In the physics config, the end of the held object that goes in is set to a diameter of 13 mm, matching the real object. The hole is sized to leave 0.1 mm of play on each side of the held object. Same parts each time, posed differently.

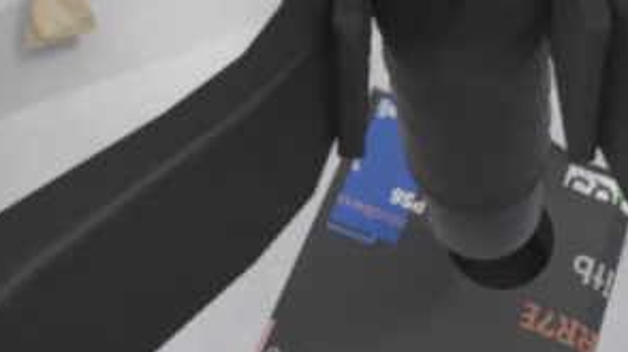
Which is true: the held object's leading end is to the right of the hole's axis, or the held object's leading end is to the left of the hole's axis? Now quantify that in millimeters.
left, 2.4 mm
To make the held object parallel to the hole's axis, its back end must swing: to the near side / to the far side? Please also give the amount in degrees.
0°

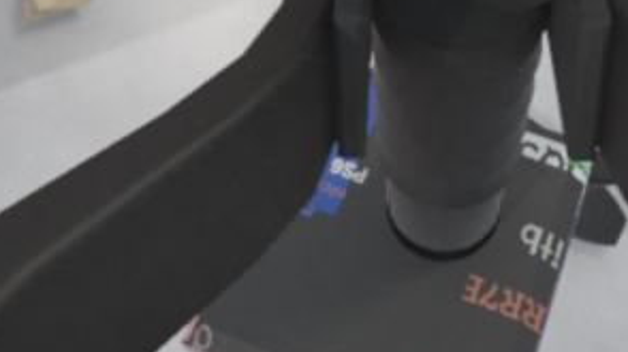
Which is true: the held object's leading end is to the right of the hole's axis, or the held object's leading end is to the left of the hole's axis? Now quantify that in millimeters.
right, 0.1 mm
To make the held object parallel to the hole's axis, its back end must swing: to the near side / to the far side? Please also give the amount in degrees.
near side, 2°

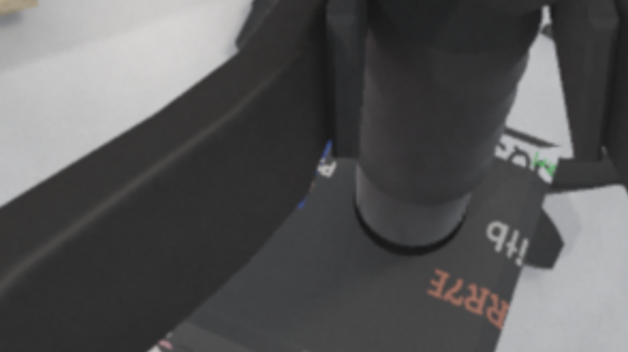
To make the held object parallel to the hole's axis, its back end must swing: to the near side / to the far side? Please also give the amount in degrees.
0°

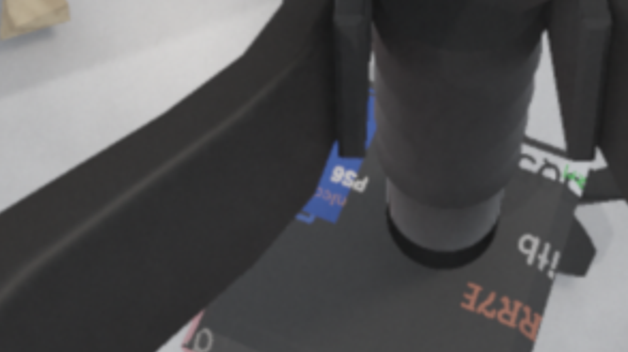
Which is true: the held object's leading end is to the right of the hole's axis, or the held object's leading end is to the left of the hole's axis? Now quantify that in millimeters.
0.0 mm
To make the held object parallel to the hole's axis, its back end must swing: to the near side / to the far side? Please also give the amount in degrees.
0°

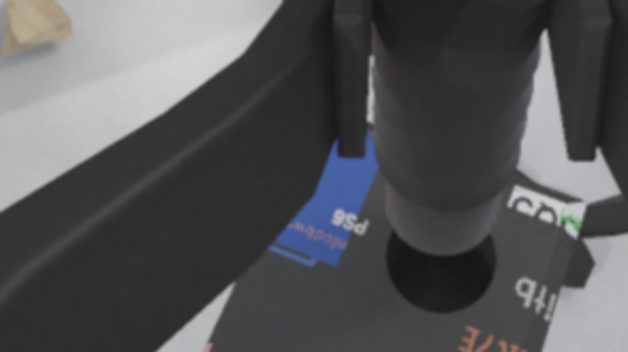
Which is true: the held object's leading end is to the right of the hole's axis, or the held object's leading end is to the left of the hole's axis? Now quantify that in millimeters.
left, 0.5 mm
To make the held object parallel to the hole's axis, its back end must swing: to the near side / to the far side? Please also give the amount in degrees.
near side, 1°

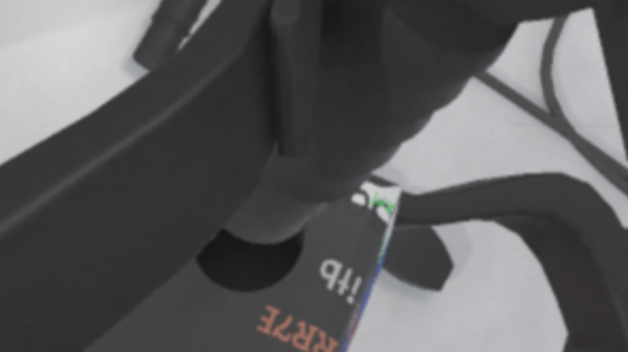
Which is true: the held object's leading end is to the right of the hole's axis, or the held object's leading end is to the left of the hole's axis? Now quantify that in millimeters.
right, 1.1 mm

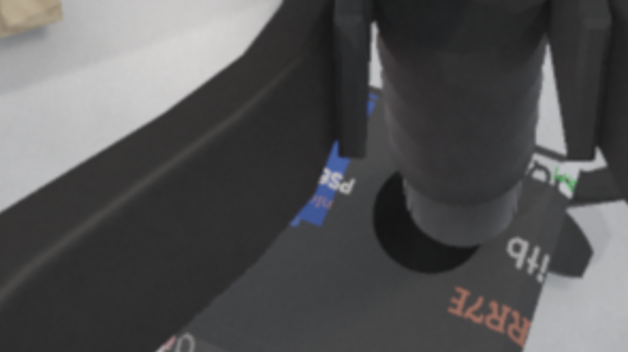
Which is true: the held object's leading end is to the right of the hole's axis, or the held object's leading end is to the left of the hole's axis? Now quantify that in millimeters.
right, 3.4 mm
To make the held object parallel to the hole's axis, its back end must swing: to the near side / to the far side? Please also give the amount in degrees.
far side, 1°

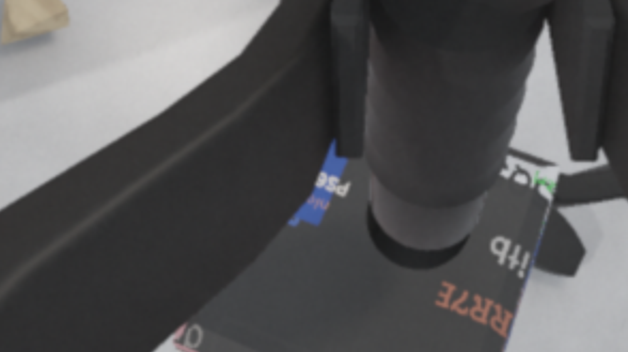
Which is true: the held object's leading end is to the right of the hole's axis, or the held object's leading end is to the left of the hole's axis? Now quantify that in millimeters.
right, 0.7 mm
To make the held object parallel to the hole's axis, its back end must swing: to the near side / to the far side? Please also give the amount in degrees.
0°
